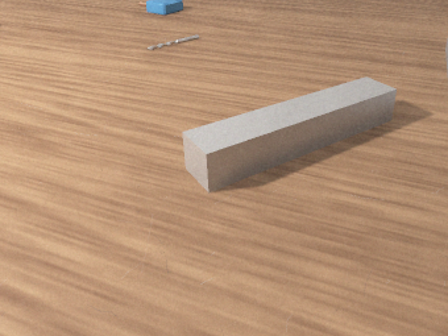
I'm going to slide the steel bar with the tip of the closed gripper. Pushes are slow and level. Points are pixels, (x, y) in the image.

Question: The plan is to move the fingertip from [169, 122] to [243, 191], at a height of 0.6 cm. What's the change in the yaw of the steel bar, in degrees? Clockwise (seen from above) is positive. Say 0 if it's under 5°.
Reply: -39
